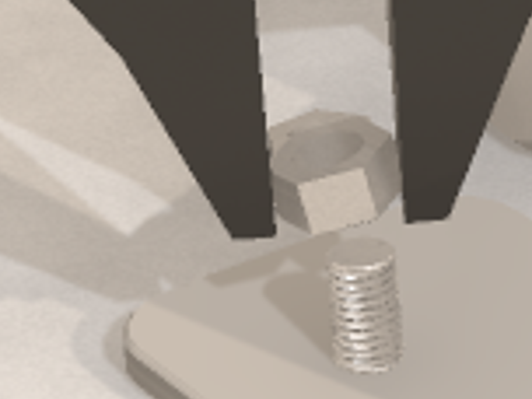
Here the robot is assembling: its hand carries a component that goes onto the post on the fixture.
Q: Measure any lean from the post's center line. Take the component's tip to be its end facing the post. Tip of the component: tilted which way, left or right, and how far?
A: 11° to the right

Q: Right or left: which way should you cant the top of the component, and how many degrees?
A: Right, 11 degrees

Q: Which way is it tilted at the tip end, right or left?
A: right

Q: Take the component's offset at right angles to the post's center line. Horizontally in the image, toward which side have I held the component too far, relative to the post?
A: The left.

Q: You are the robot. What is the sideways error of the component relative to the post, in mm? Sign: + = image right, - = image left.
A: -1 mm

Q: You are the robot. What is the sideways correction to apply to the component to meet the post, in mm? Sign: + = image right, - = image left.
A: +1 mm
